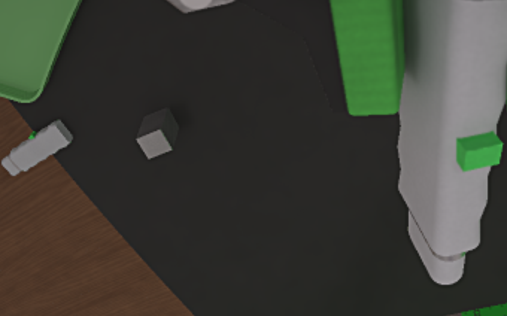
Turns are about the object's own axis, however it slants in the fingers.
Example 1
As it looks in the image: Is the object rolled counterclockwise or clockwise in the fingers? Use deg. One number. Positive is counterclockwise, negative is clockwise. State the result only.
25
